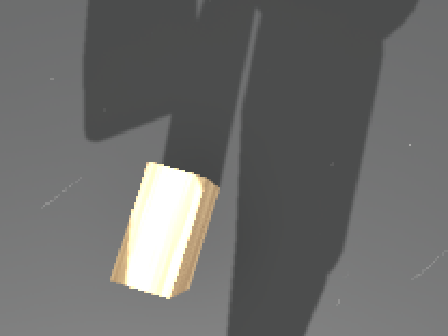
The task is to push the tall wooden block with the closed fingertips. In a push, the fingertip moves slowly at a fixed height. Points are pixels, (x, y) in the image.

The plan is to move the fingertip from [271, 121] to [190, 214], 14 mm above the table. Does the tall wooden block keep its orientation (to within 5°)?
Yes
